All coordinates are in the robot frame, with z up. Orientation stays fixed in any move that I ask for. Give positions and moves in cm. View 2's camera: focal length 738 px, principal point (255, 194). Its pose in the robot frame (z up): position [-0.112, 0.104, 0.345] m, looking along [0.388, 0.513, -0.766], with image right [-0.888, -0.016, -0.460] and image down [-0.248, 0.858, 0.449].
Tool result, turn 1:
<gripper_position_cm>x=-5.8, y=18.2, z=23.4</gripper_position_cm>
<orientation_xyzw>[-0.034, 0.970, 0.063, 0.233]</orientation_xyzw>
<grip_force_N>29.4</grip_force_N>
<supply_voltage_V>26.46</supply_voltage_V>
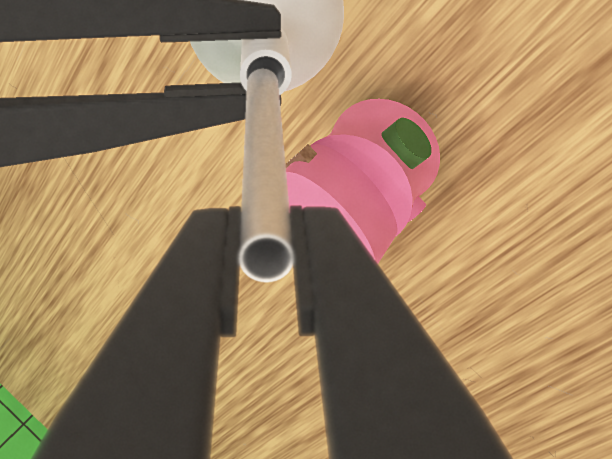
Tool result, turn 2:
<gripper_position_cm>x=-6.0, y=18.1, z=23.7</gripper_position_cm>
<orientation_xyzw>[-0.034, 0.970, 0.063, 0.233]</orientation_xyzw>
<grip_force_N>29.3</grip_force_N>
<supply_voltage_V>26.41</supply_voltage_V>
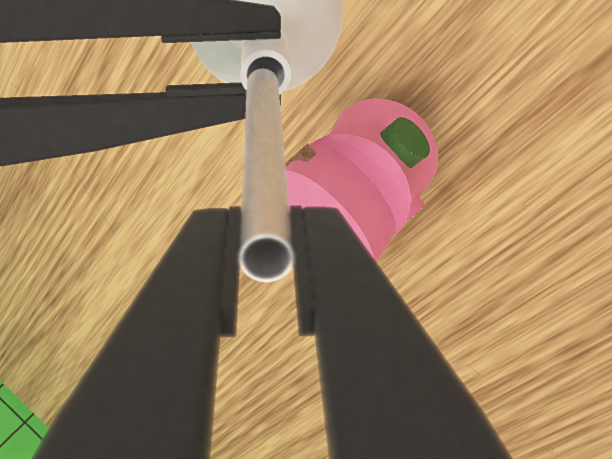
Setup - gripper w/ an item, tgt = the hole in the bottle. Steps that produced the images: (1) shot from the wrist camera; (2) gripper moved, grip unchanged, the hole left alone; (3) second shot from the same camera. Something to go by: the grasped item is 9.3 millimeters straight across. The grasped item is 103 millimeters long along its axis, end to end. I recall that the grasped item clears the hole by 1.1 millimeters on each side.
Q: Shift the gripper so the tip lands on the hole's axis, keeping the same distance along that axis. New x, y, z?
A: x=-6.1, y=18.0, z=23.7
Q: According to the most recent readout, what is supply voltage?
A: 26.41 V
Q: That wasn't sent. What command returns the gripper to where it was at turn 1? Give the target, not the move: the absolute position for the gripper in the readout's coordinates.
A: x=-5.8, y=18.2, z=23.4
